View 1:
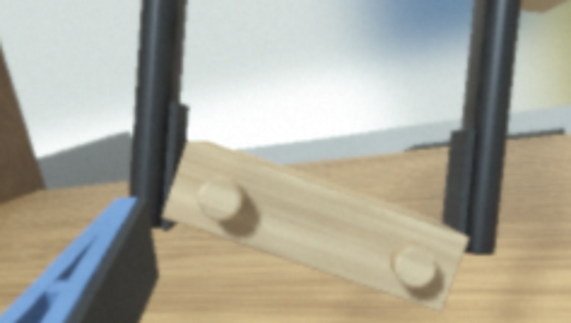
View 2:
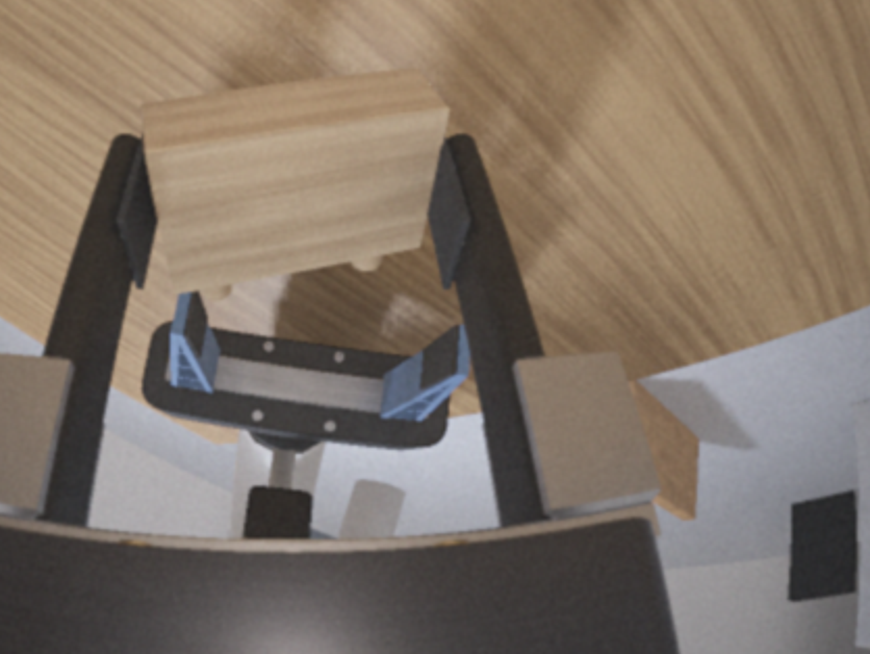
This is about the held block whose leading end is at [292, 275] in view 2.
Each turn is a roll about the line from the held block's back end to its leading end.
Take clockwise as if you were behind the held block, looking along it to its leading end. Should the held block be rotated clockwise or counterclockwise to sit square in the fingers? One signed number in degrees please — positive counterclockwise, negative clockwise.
-14
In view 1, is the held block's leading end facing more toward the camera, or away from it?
Toward
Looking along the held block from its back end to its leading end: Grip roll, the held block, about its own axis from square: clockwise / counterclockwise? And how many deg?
14° counterclockwise
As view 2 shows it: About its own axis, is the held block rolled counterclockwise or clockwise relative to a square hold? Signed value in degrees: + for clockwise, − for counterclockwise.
-14
